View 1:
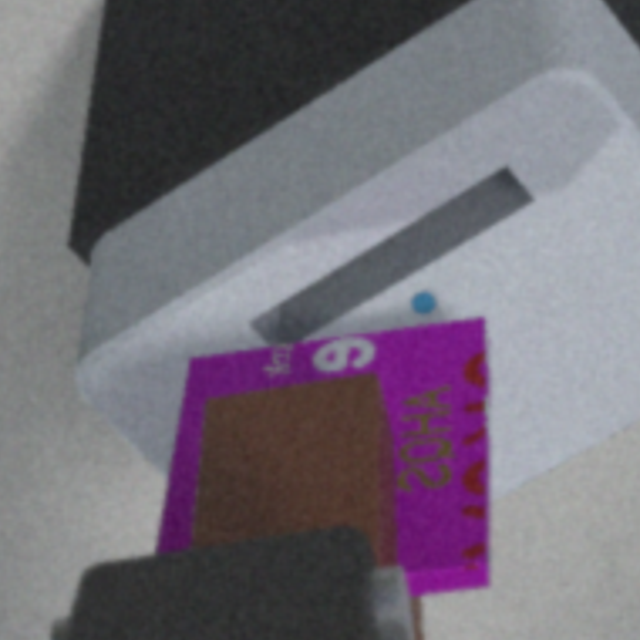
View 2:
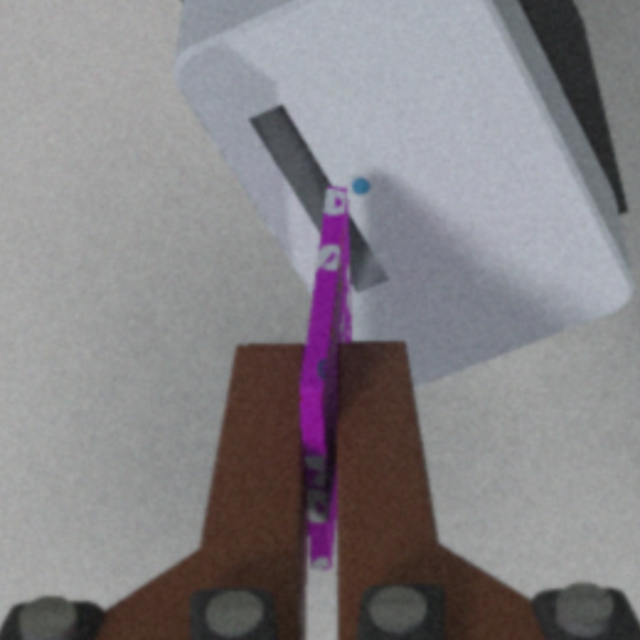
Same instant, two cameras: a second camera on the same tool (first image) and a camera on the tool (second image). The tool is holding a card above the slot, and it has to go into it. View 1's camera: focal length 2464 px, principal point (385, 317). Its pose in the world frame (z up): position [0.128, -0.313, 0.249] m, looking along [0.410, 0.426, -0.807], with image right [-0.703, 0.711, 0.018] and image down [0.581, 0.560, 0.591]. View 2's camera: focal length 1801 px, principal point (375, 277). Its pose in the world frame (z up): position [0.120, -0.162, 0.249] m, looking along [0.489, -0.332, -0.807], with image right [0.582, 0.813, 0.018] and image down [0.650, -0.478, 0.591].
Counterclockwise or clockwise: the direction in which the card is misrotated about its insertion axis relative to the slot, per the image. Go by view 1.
clockwise
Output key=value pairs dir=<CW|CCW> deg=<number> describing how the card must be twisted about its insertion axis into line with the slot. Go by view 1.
dir=CCW deg=25
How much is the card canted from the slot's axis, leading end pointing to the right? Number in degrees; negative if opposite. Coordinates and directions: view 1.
+3
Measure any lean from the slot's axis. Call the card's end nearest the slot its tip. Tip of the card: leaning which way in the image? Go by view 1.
Right
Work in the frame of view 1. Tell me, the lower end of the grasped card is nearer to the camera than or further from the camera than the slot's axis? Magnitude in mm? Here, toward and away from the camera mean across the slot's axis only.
3 mm further
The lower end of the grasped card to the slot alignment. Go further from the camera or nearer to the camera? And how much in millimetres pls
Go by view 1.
3 mm nearer
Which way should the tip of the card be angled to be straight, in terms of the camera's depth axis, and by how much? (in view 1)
Toward the camera, 4°
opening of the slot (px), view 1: (389, 262)
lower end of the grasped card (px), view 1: (339, 346)
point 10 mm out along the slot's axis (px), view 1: (391, 335)
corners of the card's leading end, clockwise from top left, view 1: (190, 356), (485, 314), (489, 336), (196, 377)
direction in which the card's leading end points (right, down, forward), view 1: [0.03, -0.53, 0.84]
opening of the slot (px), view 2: (321, 202)
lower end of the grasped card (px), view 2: (340, 275)
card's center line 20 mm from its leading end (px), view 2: (326, 399)
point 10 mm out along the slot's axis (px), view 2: (320, 254)
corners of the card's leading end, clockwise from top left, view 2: (327, 185), (347, 186), (353, 359), (334, 358)
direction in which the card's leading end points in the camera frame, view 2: [0.06, -0.62, 0.78]
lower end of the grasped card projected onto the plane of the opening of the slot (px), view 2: (340, 235)
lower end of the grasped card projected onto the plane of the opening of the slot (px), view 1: (338, 291)
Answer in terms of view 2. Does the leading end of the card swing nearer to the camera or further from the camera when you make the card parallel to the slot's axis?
further
